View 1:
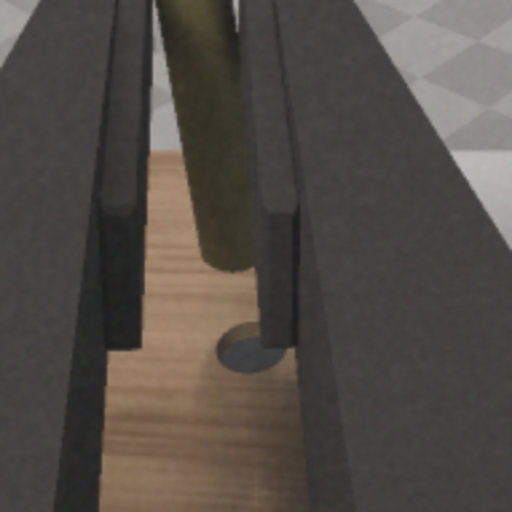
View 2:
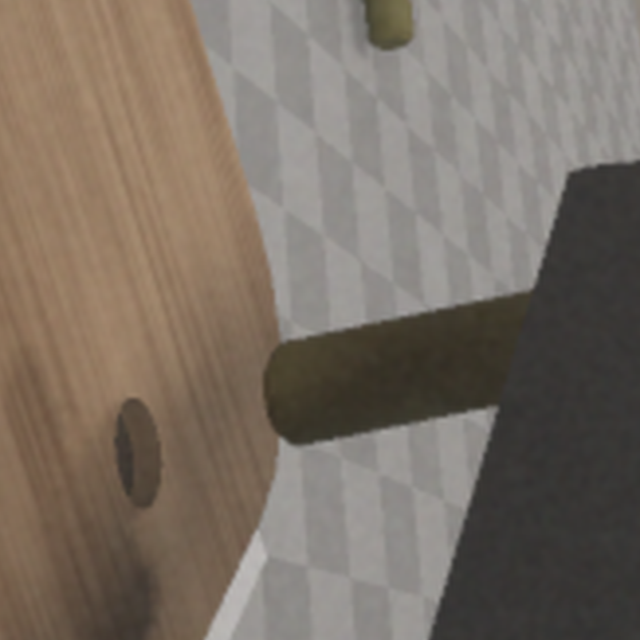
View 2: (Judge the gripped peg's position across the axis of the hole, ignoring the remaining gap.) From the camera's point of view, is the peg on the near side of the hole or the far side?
The far side.

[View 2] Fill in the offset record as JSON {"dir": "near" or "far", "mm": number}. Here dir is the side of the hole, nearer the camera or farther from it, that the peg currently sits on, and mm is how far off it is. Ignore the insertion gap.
{"dir": "far", "mm": 2}

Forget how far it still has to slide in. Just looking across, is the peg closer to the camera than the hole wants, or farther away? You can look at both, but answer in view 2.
farther away

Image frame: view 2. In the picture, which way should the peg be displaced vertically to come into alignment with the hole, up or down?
Down
